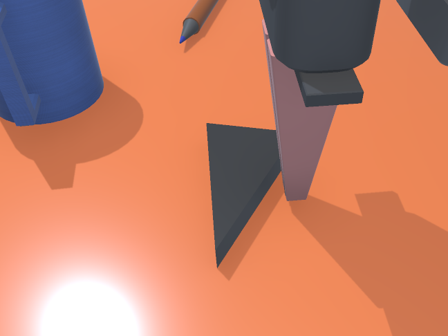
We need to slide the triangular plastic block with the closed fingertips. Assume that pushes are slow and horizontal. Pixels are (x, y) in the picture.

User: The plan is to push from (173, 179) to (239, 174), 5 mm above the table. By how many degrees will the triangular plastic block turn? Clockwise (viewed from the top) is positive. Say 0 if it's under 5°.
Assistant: 0

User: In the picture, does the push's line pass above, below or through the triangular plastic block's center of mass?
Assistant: Through it

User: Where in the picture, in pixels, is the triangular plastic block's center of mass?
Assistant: (240, 171)

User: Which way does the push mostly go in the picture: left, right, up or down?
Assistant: right
